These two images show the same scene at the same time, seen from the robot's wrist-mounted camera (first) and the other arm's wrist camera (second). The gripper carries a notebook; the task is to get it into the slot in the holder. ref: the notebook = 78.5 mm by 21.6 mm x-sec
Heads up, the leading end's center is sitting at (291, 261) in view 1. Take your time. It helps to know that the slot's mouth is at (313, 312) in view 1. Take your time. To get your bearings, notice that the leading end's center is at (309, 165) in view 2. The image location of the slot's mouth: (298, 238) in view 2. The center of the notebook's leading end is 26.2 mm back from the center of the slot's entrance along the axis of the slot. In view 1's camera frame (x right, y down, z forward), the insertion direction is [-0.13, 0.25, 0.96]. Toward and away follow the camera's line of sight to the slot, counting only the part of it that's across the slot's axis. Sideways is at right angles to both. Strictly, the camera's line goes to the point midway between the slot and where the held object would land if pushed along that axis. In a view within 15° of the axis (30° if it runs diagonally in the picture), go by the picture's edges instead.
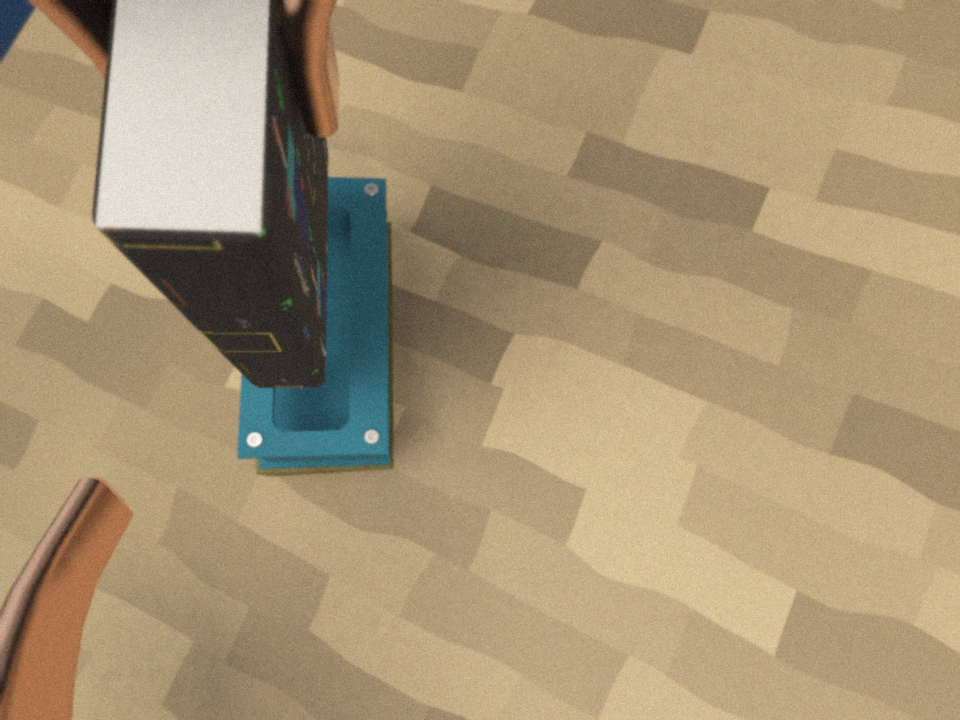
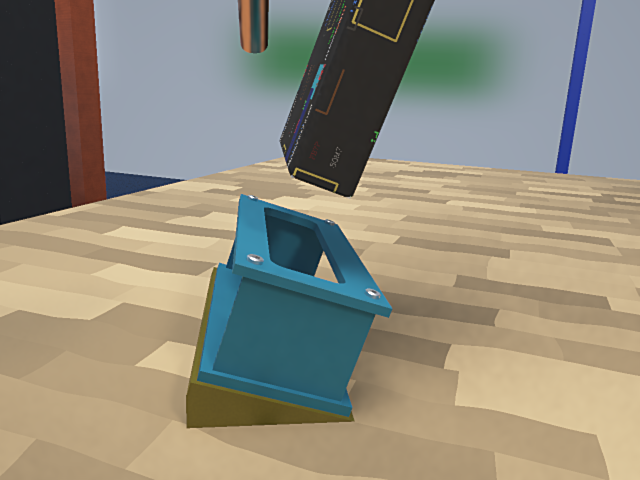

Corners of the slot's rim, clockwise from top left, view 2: (263, 205), (316, 222), (348, 286), (270, 263)

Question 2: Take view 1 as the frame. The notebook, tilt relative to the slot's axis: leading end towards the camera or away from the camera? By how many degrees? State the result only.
Away, 3°

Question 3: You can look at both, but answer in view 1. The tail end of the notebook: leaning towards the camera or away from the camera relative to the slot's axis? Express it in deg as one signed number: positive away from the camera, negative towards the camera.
-3
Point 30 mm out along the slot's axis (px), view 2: (324, 162)
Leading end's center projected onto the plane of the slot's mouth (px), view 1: (302, 292)

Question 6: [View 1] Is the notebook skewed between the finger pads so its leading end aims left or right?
Left

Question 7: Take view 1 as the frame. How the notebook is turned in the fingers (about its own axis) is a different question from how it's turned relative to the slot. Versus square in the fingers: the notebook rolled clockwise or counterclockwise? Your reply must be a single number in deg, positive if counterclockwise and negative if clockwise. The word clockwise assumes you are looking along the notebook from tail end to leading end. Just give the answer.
0
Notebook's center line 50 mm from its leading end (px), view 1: (265, 182)
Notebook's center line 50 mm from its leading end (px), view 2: (361, 32)

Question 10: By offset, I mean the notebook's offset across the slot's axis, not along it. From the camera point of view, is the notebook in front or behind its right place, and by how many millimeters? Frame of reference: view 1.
Behind, 8.2 mm

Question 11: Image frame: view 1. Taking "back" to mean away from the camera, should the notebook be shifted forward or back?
forward
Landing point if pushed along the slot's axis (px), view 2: (287, 230)
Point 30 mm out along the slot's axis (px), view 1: (301, 279)

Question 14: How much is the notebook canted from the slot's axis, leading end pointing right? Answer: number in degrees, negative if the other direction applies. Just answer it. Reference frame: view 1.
-1

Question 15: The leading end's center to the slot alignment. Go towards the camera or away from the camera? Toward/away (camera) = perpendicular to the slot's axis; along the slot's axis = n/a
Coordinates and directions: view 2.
Towards

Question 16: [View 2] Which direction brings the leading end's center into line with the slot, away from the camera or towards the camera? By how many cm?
Towards, 0.67 cm

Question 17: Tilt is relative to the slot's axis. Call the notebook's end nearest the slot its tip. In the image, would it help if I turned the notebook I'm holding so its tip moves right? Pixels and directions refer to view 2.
Yes
